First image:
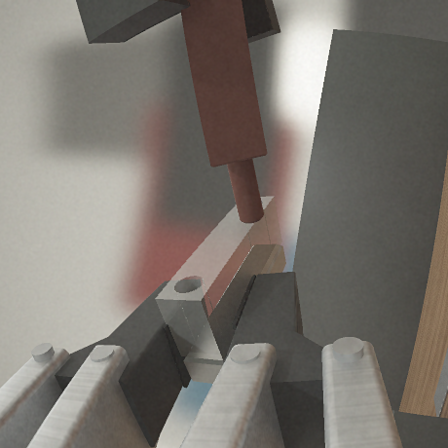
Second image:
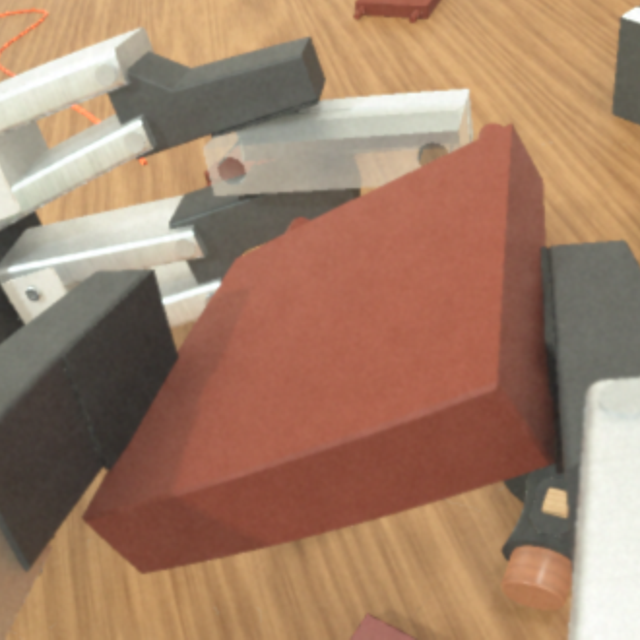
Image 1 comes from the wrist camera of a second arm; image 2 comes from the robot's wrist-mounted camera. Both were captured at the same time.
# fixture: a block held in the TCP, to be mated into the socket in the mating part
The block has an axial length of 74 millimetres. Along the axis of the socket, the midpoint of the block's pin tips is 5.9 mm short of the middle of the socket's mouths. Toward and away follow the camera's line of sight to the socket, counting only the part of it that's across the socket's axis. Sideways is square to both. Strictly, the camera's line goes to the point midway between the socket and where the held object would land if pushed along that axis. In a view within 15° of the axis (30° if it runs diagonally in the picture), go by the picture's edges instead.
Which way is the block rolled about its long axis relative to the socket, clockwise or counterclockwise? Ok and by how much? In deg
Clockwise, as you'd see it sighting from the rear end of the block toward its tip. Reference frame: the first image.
Counterclockwise, 23 deg
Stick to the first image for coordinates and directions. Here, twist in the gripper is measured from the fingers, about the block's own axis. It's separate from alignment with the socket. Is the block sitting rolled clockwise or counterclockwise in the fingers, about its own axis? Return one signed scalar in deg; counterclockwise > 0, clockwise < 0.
+23
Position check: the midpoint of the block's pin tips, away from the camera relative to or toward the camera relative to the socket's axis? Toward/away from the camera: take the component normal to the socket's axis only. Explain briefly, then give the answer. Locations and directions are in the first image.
The first image: tip at (246, 192), socket at (225, 236)
The second image: tip at (393, 184), socket at (328, 164)
Let g be the gap along the axis, d the offset away from the first image's camera, and s the offset to the right in the first image
s ≈ 7.6 mm
In the first image it looks 9.8 mm out along the axis: 0.92 g + 0.4 d - 0.02 s = 9.8
In the second image it looks -3.0 mm out along the axis: 0.48 g - 0.78 d + 0.39 s = -3.0
Solving: g = 5.9 mm, d = 11.3 mm
Answer: Away
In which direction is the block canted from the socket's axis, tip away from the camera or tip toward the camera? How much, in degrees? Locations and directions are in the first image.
Toward, 1 deg
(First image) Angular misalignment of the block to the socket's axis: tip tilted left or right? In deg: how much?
Right, 1 deg
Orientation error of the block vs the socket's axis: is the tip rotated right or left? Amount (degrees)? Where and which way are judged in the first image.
Right, 1 deg
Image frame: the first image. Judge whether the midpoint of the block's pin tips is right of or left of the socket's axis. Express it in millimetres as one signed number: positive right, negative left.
+7.6
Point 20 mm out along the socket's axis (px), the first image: (206, 155)
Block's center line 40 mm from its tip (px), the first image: (217, 39)
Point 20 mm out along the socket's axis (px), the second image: (299, 215)
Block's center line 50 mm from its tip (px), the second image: (328, 357)
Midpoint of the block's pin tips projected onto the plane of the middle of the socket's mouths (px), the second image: (399, 170)
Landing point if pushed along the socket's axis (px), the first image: (251, 212)
